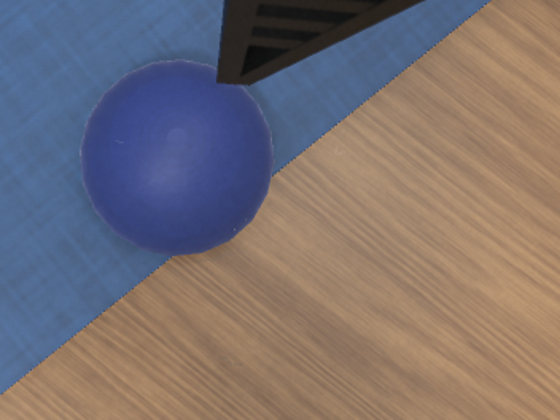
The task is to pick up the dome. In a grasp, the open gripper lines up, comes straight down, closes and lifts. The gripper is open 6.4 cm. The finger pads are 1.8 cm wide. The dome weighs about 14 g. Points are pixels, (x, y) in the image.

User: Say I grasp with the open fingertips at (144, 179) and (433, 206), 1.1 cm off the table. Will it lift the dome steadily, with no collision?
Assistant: No.
